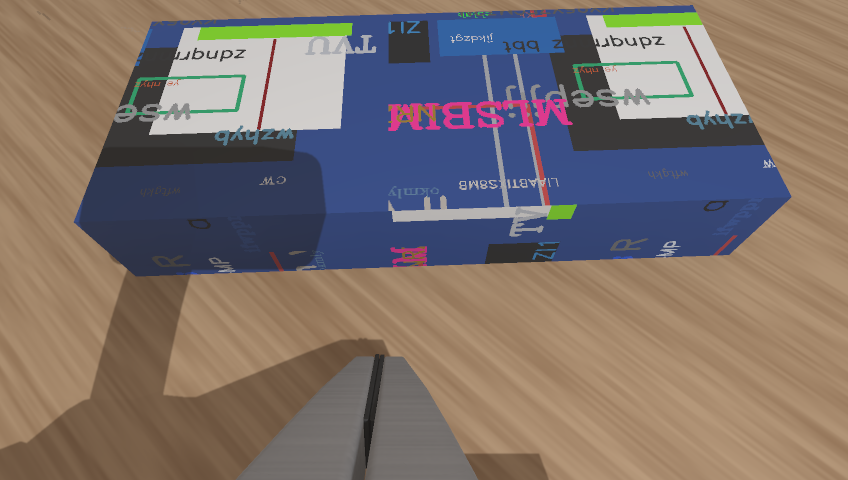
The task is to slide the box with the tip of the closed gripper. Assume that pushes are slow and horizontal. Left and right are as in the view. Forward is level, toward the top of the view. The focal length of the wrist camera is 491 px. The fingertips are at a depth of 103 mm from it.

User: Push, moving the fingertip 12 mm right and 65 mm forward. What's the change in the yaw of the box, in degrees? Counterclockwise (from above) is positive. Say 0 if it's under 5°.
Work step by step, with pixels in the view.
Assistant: The push goes from [380, 375] to [434, 141].
In the view, it goes mostly up.
The center of mass is at [429, 133]. Projected to the push's height, it's at [429, 146].
The push's line passes through the center of mass.
Pushing up, through the center of mass, slides it with almost no turn.
Answer: 0
